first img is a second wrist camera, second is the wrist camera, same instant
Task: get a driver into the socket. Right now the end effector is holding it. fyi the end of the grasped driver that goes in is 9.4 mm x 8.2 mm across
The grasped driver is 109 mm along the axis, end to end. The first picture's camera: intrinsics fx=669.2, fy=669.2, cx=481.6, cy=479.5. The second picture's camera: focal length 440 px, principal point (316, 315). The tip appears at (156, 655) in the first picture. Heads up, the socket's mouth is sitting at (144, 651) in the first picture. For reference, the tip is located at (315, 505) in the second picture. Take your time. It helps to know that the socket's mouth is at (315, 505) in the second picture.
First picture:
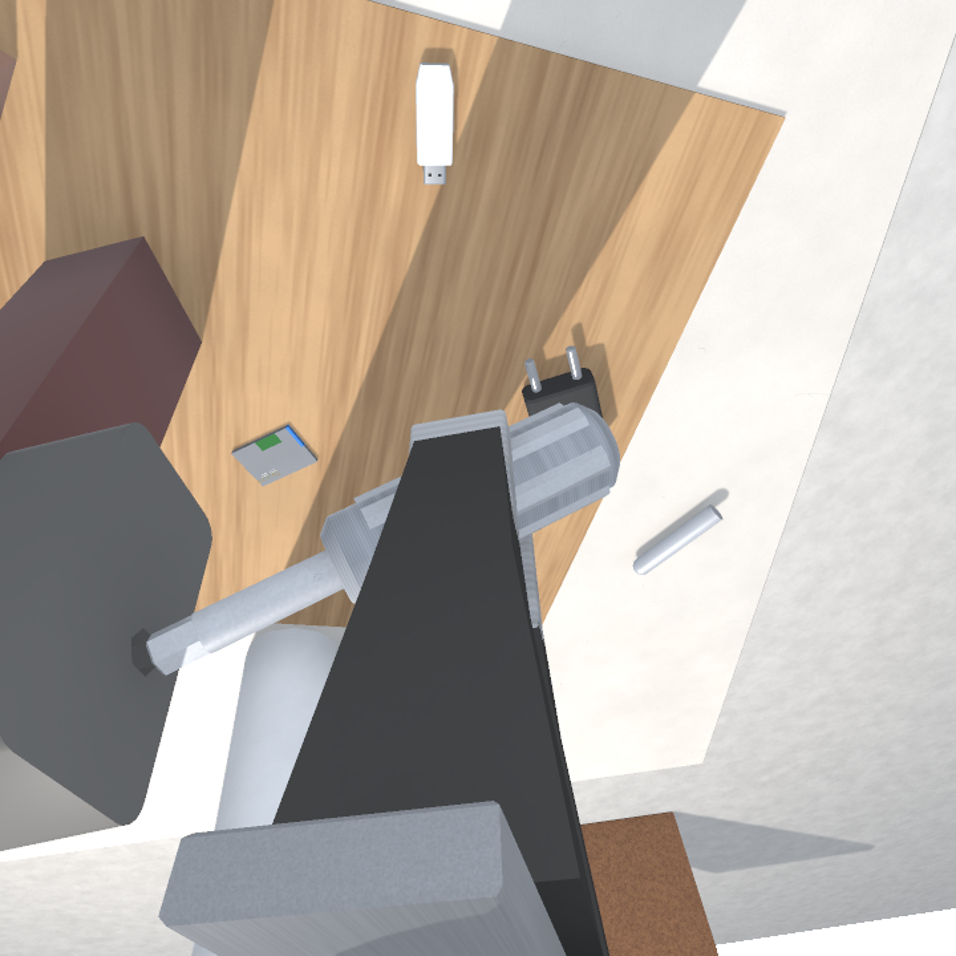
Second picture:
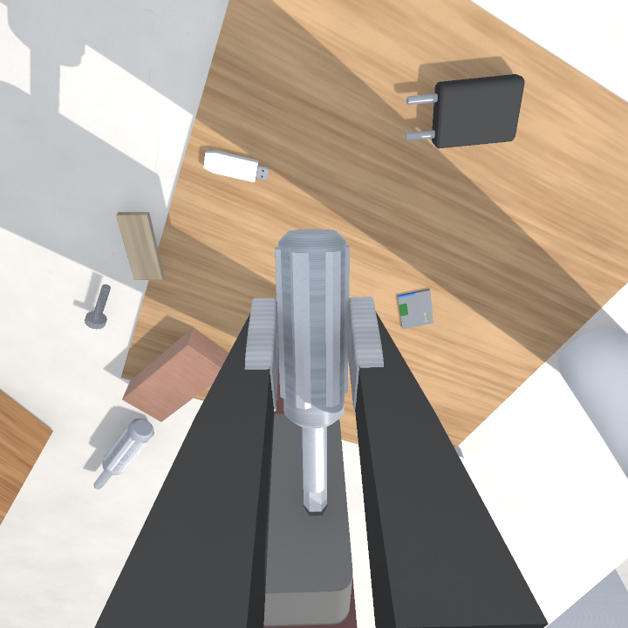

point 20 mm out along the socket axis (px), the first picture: (235, 631)
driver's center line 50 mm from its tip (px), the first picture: (376, 549)
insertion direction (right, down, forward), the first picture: [-0.97, 0.22, 0.05]
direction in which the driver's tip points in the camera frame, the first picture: [-0.88, 0.42, -0.20]
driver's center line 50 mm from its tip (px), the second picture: (314, 393)
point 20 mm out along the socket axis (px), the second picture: (315, 476)
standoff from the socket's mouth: 3.1 mm
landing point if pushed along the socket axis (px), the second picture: (315, 509)
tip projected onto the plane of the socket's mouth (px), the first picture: (141, 659)

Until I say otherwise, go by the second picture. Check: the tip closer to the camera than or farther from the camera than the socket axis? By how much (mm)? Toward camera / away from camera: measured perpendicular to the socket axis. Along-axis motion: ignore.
closer, 1.8 mm

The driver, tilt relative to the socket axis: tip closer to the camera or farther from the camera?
closer

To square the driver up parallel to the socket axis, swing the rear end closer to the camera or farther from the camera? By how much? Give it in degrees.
closer, 19°
